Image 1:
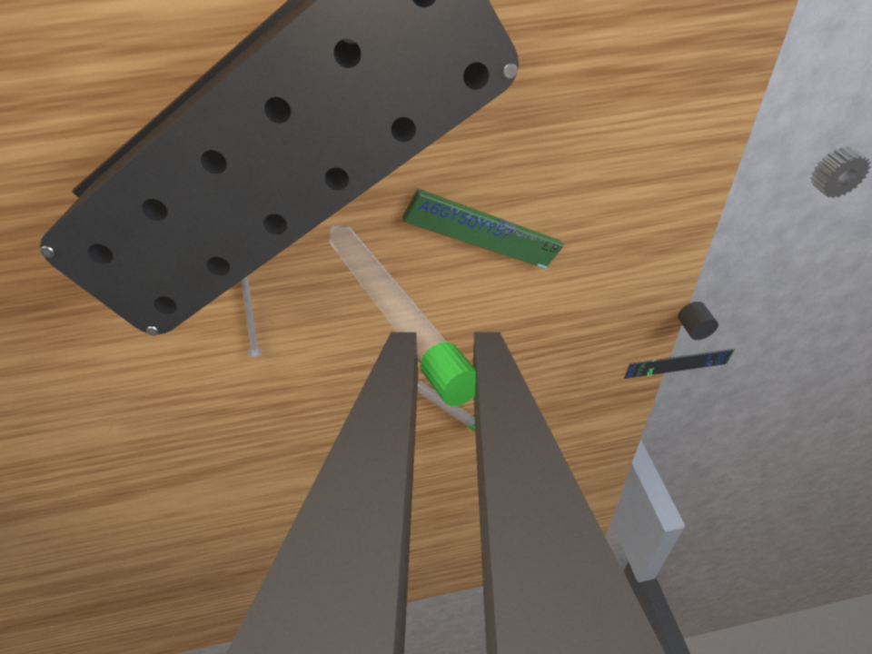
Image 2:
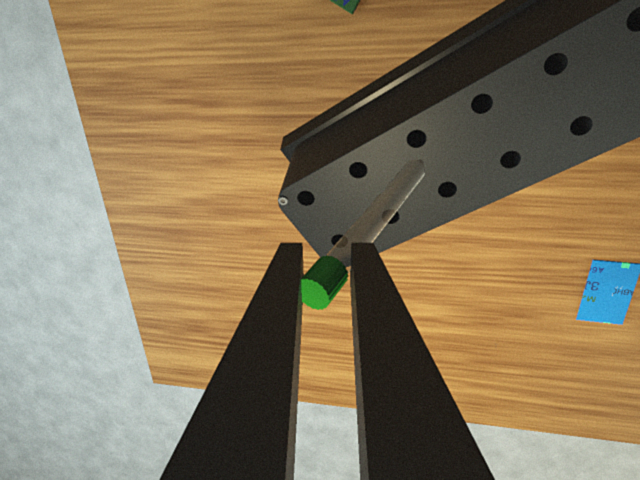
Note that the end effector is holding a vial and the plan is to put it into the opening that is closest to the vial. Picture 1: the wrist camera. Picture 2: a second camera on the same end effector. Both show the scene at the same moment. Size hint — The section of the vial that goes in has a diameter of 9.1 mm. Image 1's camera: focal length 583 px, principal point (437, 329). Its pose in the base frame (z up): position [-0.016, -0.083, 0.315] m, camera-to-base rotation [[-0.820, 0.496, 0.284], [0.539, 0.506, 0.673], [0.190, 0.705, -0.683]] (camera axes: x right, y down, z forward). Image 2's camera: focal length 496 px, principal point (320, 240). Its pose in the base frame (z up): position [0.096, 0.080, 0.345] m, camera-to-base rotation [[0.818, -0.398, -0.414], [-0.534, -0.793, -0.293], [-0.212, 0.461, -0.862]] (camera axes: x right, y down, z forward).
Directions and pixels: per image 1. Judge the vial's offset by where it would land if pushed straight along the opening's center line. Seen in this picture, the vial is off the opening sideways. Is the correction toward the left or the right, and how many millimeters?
Toward the left, 0.9 mm

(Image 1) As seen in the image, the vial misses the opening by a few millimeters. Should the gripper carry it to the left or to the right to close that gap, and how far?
To the left, 0.9 mm

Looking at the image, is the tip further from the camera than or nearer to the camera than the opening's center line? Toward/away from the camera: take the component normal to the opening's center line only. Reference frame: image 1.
further

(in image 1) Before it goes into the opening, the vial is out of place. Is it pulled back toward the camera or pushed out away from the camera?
Pushed out

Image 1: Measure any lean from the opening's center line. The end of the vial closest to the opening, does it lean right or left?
It leans left.
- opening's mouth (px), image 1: (336, 179)
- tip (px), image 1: (333, 227)
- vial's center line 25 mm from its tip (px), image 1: (359, 259)
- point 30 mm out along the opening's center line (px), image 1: (332, 211)
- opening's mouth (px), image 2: (416, 138)
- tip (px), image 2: (421, 162)
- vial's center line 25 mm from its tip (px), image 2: (399, 188)
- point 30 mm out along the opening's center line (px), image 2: (419, 168)
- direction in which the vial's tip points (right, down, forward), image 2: [0.48, -0.52, 0.71]
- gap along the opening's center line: 32.9 mm
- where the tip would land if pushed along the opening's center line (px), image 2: (417, 129)
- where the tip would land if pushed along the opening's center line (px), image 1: (337, 190)
